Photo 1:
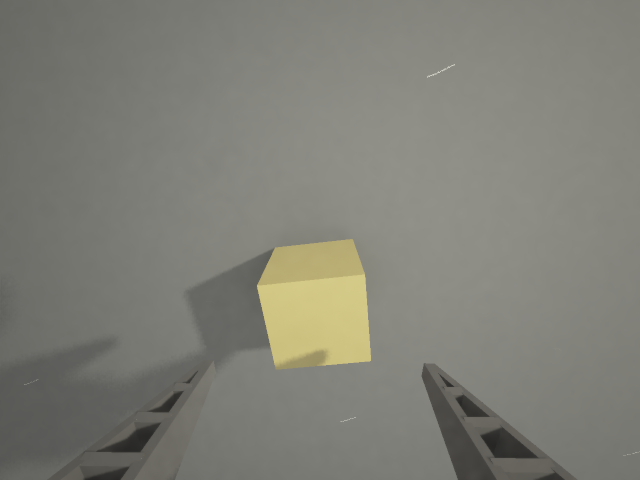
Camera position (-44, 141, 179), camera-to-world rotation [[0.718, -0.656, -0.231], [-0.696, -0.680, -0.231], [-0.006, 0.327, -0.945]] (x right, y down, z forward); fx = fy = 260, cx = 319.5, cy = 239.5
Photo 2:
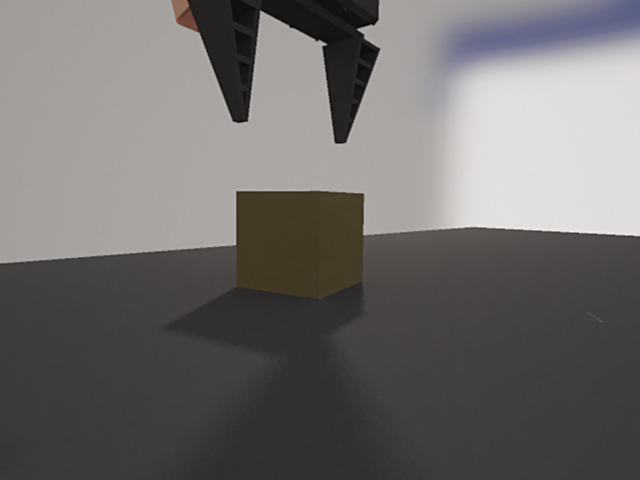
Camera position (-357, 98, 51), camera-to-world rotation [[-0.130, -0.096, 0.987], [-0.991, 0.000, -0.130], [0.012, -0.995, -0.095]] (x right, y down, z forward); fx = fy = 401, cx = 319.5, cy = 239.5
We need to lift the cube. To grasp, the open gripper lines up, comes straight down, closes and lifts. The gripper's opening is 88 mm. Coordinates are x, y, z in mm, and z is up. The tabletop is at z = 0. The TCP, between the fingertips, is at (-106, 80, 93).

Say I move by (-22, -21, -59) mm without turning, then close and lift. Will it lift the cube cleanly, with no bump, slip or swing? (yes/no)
yes

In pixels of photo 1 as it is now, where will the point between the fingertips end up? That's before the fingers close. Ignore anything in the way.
(317, 334)

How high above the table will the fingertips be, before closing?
33 mm
